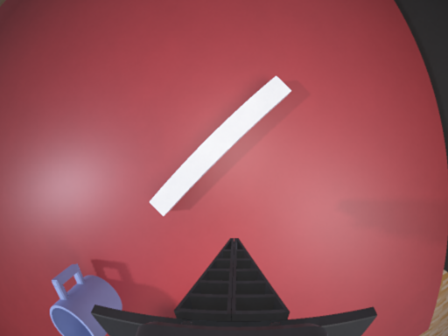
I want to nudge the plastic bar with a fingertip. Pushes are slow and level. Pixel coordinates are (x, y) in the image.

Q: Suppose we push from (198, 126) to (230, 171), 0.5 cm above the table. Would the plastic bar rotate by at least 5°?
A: Yes
